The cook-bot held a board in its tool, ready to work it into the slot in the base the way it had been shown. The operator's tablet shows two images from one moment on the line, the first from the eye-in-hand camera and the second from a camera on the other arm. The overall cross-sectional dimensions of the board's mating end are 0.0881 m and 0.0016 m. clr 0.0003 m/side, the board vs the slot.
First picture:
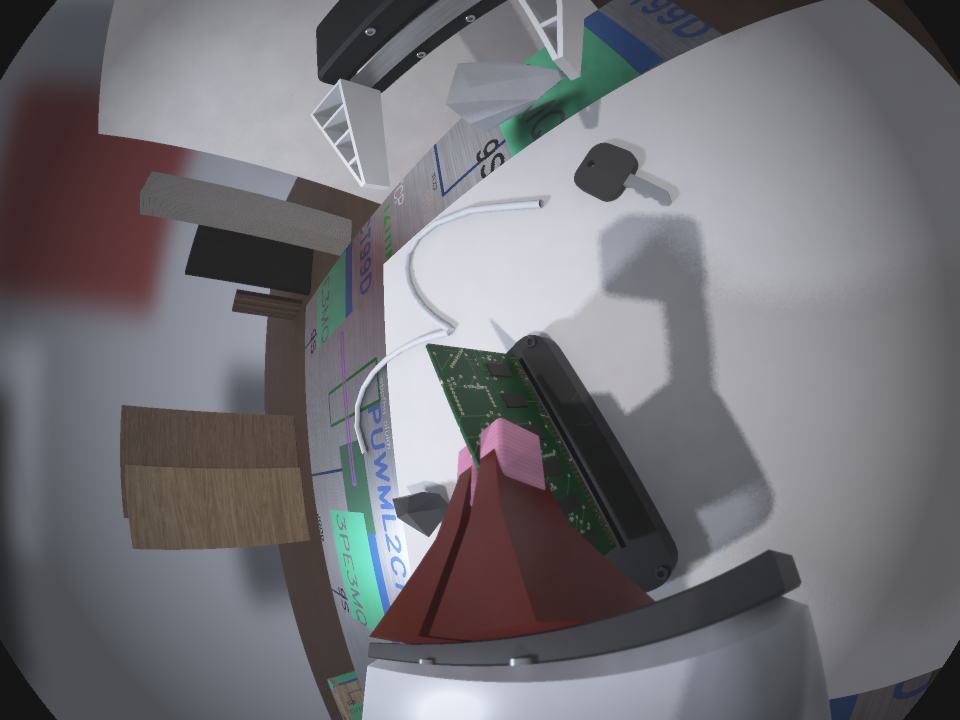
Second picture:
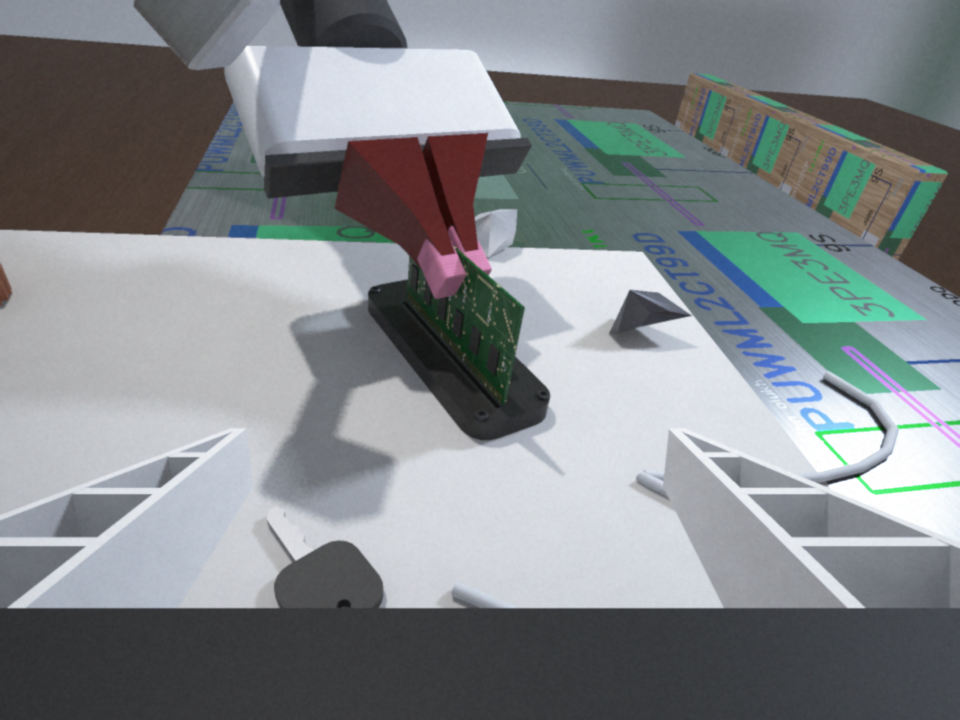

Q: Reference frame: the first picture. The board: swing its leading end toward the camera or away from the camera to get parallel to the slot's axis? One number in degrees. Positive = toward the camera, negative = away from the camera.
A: -2

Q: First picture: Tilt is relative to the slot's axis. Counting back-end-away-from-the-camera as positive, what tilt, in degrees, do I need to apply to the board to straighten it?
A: -2 degrees

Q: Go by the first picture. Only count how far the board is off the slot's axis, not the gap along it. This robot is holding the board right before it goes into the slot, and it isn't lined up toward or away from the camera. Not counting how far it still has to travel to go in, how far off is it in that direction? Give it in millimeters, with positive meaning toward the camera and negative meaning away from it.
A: -1.6 mm

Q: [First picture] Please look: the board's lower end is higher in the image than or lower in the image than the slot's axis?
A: Higher

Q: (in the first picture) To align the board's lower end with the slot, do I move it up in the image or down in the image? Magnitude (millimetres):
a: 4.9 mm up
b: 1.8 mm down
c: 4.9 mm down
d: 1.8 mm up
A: b
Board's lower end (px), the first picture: x=562, y=444
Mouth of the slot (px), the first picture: x=570, y=447
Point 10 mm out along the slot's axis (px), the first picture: x=556, y=450
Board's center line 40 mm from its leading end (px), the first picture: x=487, y=458
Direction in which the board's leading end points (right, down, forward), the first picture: [0.73, 0.08, 0.68]
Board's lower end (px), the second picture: x=450, y=345
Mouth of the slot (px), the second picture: x=446, y=348
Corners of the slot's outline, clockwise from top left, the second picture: x=403, y=303, x=407, y=302, x=498, y=404, x=494, y=406
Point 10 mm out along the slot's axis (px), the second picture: x=447, y=330
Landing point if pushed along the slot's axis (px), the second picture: x=450, y=351
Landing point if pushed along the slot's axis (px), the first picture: x=566, y=443

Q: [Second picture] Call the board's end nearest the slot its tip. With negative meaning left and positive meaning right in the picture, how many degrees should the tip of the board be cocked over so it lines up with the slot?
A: 2°

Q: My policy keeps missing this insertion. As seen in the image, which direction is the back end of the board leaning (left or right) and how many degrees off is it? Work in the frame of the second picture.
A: Right, 2 degrees
